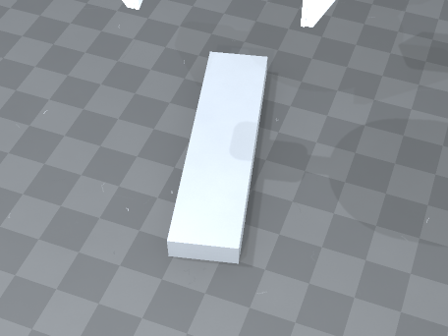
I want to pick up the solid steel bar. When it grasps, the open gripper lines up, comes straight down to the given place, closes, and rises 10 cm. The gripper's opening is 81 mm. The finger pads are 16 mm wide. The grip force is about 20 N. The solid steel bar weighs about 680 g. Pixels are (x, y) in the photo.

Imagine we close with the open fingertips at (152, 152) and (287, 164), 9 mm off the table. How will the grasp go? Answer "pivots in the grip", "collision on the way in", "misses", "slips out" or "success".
success
